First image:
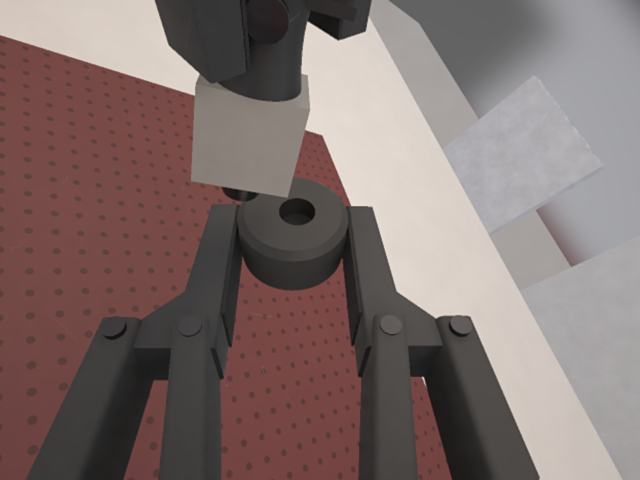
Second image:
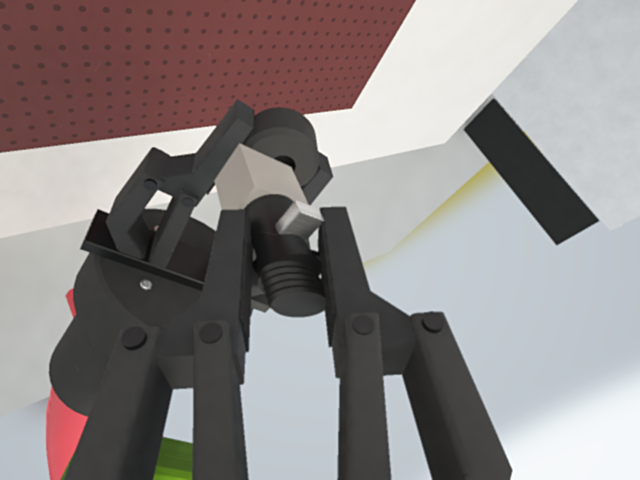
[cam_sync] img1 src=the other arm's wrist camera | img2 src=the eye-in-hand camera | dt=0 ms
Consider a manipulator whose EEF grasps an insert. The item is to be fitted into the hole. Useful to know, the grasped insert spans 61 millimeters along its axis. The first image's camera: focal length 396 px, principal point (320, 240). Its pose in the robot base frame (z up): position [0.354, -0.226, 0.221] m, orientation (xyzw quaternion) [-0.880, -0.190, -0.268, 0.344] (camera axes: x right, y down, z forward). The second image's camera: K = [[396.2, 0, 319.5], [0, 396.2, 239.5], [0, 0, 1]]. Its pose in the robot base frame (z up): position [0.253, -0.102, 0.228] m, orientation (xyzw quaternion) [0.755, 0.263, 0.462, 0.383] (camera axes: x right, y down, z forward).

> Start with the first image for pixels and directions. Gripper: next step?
Swing the insert's rear end 12° to the left and 7° toward the viewer, pivoting on its tip. Shift the insert 14.0 mm to the right. Then slide it straight in.
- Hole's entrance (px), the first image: (297, 211)
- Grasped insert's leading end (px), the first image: (240, 190)
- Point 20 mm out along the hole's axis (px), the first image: (298, 151)
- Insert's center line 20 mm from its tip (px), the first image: (251, 115)
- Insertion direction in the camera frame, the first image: [-0.06, 0.61, 0.79]
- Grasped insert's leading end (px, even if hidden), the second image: (249, 162)
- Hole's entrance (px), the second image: (283, 166)
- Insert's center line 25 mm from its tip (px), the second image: (266, 210)
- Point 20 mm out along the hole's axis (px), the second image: (284, 201)
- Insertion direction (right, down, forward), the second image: [-0.08, -0.73, 0.68]
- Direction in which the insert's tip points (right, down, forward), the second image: [-0.32, -0.71, 0.63]
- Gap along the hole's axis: 8.3 mm
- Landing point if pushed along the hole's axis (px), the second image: (250, 149)
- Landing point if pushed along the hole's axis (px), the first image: (243, 212)
